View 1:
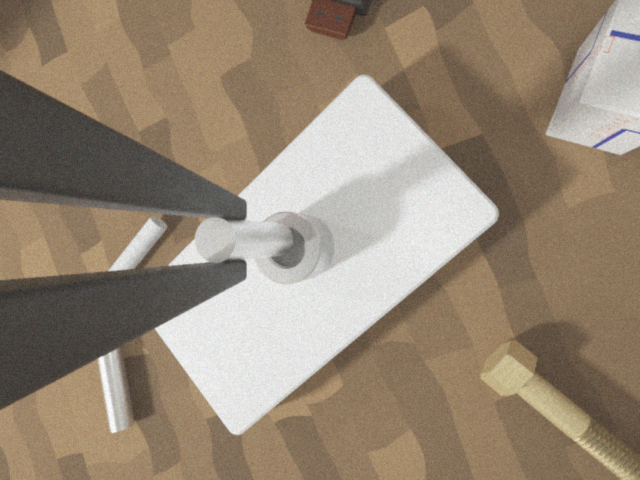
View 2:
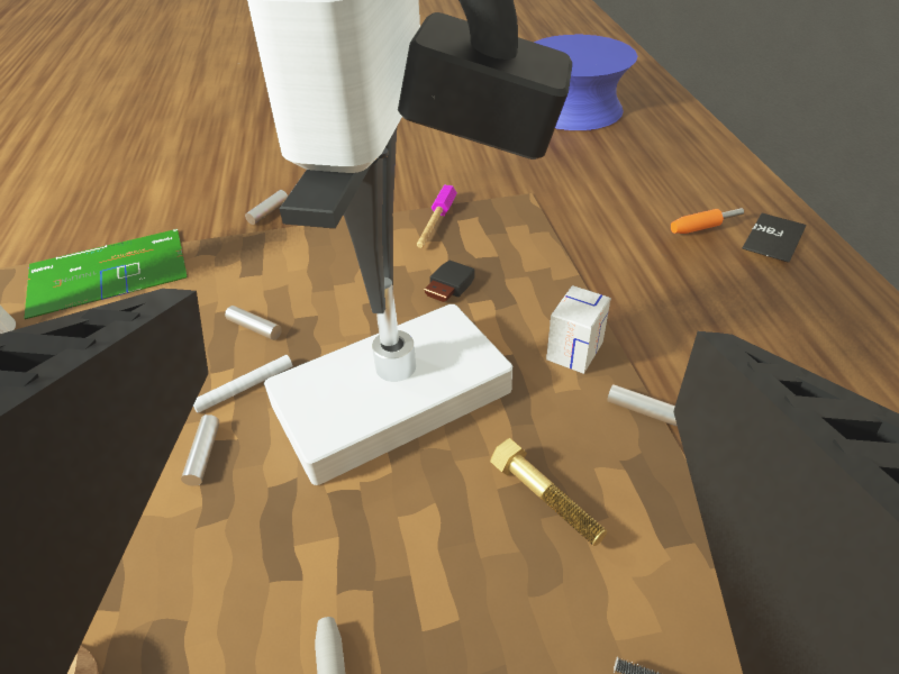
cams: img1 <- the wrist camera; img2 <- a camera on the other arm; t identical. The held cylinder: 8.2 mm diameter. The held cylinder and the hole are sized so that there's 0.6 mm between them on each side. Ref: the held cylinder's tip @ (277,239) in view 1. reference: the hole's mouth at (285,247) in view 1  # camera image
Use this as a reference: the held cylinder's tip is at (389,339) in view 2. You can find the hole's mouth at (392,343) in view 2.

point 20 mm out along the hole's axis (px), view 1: (252,249)
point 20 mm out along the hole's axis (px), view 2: (388,308)
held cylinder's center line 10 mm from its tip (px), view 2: (387,322)
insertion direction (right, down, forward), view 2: [0.03, 0.73, 0.69]
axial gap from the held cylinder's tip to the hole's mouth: 0.2 mm
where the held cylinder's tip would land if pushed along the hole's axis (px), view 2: (389,339)
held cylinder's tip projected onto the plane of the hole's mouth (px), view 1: (278,239)
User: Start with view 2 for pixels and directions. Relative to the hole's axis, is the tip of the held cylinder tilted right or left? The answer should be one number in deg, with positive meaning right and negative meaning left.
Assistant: 0
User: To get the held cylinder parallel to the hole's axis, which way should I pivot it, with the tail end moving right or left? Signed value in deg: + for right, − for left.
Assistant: 0
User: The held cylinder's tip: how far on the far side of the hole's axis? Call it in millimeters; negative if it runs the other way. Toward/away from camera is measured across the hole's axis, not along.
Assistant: +2.6
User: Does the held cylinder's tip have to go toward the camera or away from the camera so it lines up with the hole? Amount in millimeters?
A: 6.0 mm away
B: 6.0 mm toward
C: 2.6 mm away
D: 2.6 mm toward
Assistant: D
